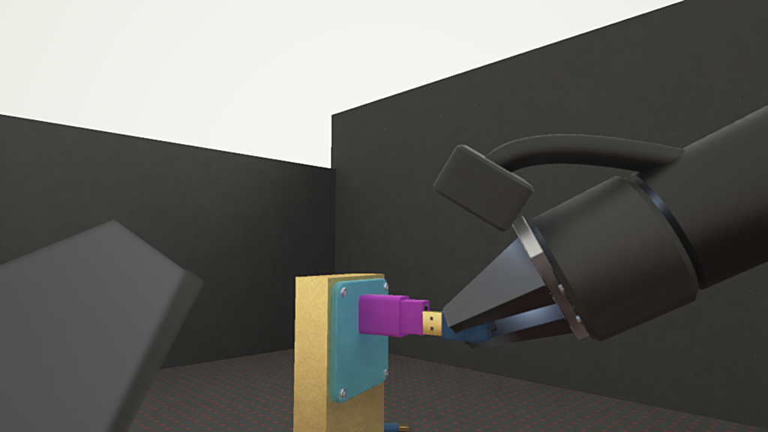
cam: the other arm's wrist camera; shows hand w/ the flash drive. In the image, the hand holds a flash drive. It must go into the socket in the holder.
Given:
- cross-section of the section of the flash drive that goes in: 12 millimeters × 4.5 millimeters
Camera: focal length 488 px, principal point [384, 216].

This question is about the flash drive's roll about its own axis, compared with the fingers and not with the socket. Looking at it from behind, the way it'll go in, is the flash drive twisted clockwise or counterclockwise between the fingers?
counterclockwise
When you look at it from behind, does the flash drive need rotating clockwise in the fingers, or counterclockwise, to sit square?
clockwise
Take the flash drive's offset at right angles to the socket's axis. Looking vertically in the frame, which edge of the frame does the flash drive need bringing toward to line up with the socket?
The top edge
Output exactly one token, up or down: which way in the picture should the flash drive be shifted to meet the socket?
up
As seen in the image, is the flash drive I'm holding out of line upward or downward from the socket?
downward
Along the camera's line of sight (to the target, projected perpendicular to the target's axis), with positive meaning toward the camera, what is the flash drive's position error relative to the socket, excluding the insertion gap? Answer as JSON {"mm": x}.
{"mm": 3.8}
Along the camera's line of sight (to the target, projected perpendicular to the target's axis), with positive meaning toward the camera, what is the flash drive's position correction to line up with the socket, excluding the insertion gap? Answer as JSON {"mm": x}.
{"mm": -3.8}
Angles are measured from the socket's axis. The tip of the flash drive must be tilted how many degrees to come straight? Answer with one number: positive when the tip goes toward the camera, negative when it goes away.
+8°
